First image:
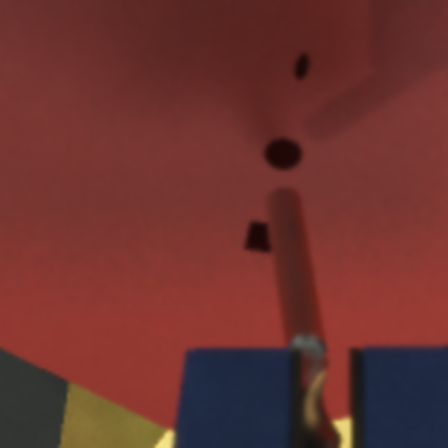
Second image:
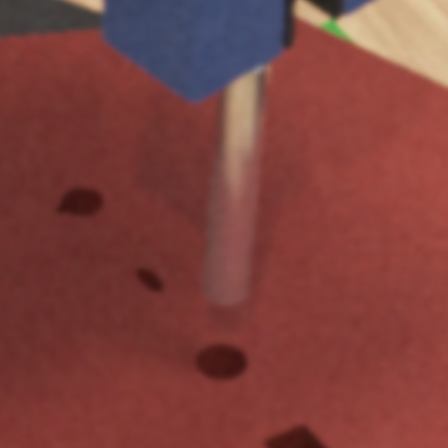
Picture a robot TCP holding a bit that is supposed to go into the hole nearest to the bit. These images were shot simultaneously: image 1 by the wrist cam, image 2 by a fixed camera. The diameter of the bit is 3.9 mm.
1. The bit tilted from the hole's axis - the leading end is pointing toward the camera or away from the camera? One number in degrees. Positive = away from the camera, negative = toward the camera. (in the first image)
3

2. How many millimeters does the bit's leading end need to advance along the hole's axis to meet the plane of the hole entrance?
7.8 mm

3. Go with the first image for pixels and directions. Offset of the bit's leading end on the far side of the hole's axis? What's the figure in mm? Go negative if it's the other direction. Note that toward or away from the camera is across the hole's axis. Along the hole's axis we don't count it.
0.0

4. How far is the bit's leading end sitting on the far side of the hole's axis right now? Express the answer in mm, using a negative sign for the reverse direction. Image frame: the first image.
0.0

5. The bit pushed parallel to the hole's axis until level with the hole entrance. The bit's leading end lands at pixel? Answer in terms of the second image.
[222, 362]

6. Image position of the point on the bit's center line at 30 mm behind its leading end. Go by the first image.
[314, 399]

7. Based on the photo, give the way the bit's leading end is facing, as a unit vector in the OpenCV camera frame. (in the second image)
[-0.10, 0.86, 0.51]

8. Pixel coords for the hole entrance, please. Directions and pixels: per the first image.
[283, 154]

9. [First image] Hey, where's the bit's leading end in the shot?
[282, 200]

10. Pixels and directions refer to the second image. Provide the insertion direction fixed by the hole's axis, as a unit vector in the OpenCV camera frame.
[-0.06, 0.80, 0.60]

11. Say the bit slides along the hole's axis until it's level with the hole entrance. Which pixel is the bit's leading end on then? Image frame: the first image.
[283, 154]

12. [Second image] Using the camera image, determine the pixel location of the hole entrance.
[221, 362]

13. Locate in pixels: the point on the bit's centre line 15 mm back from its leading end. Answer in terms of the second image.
[238, 146]

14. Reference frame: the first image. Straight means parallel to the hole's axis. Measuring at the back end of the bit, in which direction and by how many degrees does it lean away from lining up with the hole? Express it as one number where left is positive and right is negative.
-6°

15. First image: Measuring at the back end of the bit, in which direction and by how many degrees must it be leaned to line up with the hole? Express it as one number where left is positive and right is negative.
+6°

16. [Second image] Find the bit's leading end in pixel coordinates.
[224, 294]

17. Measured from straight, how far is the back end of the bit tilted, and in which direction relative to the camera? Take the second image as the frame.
6°, away from the camera

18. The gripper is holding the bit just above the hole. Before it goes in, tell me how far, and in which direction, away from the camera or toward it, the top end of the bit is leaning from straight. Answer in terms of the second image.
6 degrees, away from the camera

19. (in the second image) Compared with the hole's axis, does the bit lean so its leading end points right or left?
left

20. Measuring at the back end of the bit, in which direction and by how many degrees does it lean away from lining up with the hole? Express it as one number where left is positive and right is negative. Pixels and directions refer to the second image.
-3°
